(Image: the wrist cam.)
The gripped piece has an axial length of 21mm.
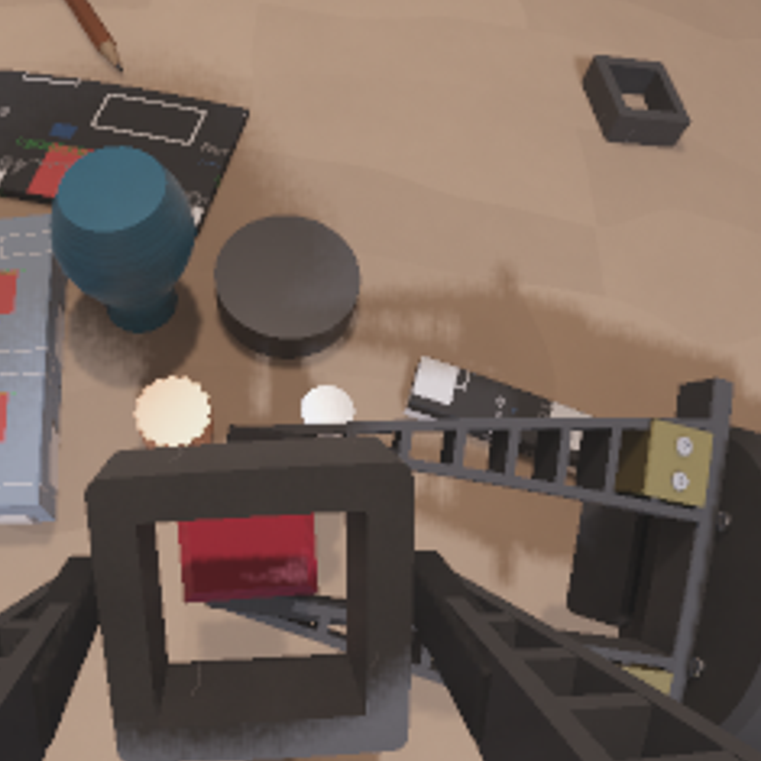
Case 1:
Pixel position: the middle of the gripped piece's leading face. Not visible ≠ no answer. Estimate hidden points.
[253, 572]
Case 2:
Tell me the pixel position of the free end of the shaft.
[246, 531]
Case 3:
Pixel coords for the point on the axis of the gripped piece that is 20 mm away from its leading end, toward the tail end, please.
[256, 622]
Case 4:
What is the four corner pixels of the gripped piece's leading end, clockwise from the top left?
[108, 450], [383, 434], [383, 683], [135, 697]
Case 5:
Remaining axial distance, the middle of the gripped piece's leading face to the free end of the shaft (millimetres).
Unclear when looking along the axis: roughly 11 to 26 mm. A side view would help.
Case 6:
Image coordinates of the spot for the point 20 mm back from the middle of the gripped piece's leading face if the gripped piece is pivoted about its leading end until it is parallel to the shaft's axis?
[258, 591]
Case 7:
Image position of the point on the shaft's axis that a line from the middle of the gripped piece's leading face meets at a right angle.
[249, 539]
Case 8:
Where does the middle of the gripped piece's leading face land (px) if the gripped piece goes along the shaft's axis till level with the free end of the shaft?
[249, 560]
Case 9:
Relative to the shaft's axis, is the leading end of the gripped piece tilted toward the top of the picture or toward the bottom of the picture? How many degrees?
Up, 12°
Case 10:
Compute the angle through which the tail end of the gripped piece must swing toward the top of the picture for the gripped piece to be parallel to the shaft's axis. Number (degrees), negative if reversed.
+12
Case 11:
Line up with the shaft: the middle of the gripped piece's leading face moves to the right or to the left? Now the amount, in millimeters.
Left, 0.6 mm
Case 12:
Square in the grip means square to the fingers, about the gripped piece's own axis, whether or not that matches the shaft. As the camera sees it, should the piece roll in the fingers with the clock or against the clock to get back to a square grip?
with the clock
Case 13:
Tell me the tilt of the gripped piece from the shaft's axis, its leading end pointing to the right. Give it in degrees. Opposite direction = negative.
+1
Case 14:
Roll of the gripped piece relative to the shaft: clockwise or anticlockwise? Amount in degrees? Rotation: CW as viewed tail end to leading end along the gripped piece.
Clockwise, 1°
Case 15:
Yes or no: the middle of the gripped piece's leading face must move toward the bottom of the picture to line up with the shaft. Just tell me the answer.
No
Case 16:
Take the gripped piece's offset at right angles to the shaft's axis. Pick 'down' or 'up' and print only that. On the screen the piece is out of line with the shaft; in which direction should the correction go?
up
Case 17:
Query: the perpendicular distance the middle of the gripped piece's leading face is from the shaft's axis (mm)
5.1 mm
